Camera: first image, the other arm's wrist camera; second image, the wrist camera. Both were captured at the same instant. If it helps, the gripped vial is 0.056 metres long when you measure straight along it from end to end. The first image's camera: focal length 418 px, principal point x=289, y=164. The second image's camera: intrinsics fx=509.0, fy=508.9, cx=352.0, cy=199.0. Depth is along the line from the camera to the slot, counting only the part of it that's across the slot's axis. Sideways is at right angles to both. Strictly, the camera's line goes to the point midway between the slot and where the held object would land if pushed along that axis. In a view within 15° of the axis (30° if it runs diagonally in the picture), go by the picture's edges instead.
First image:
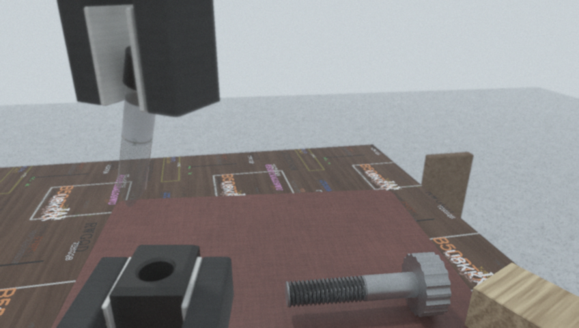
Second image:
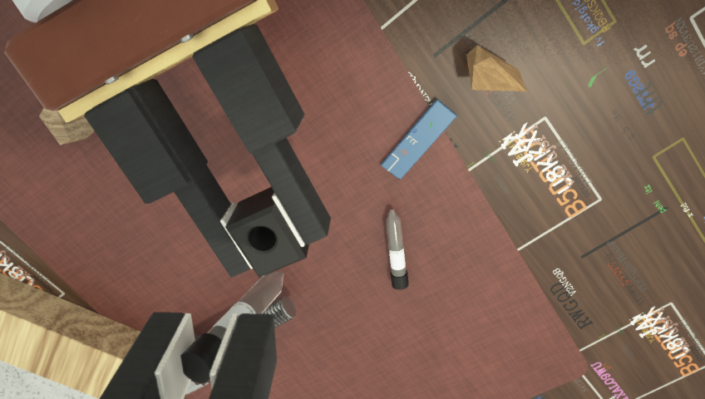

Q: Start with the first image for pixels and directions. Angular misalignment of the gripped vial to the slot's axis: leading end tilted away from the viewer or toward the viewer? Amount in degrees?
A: 15° away
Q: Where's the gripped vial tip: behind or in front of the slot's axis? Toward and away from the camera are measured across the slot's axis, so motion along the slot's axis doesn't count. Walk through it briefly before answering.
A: The first image: leading end at x=129, y=204, slot at x=155, y=269
The second image: leading end at x=281, y=274, slot at x=261, y=240
Let g be the gap along the axis, d the offset away from the first image's camera, and s the offset to the right in the first image
s ≈ -5.0 mm
In the first image it looks 23.4 mm out along the axis: 0.82 g + 0.57 d + 0.01 s = 23.4
In the second image it looks 11.7 mm across the axis (right is positive): 0.95 d - 0.33 s = 11.7
Solving: g = 21.2 mm, d = 10.6 mm
Final answer: Behind
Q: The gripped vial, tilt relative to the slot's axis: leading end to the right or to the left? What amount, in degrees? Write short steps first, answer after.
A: Leading end at x=129, y=204
30 mm back along its center line: x=137, y=131
If it were straight, that would be at x=115, y=121
The difference has a component of 20.2 px to the right
At about 3.38 px/mm, that's 20.2 / 3.38 = 6.0 mm
Its back end leans asin(6.0 / 30) = 12° that way, so its leading end points to the left
Final answer: 12° left
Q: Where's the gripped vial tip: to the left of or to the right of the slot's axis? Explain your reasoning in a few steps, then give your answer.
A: Leading end at x=129, y=204, slot at x=155, y=269
Gap along the axis ≈ 21.1 mm
Pushed straight in, it lands at x=138, y=255
Its miss has a component of 15.0 px to the left
Scale that way ≈ 2.98 px/mm
Offset = 15.0 / 2.98 = 5.0 mm
Final answer: Left
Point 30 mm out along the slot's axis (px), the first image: x=144, y=192
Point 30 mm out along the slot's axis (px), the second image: x=246, y=279
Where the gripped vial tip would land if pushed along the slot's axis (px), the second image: x=288, y=247
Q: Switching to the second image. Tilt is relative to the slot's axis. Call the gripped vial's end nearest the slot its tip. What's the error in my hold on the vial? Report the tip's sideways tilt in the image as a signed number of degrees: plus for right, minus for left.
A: 18°
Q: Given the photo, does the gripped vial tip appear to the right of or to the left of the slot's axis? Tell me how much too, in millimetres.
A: 11.8 mm right
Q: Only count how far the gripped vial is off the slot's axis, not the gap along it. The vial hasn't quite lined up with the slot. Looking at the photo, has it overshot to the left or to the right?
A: It has overshot to the right.
